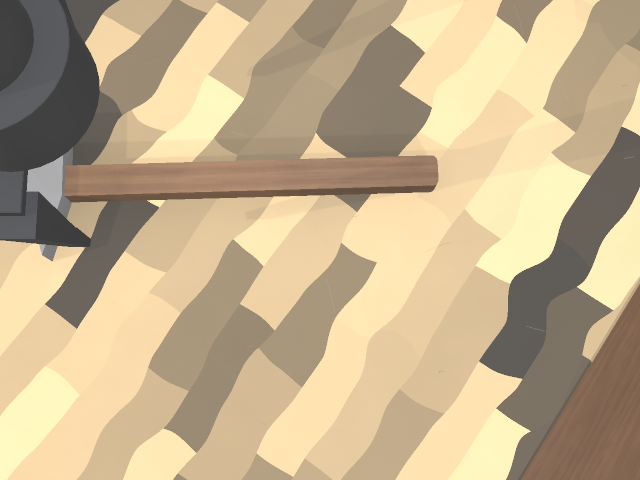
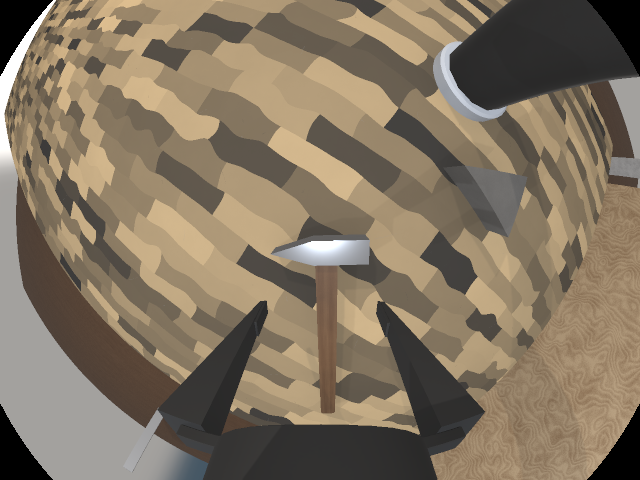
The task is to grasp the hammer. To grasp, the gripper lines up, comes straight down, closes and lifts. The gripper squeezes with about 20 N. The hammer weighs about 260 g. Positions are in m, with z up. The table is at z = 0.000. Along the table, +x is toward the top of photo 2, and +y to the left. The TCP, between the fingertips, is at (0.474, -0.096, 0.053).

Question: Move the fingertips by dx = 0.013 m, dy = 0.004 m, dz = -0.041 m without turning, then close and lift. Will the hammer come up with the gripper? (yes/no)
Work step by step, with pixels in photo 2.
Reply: Open fingertips: (272, 270) and (363, 270)
Their height above the table: 0.012 m
Way in: clear.
The fingers overlap it by 0.004 m from their tips.
Width at the pads: 0.018 m
Once gripped, the pads press on it head-on.
Weight: about 260 g
Center of mass: (328, 269), 0.002 m horizontally from the middle of where it's gripped
The pads can hold that.
Answer: yes
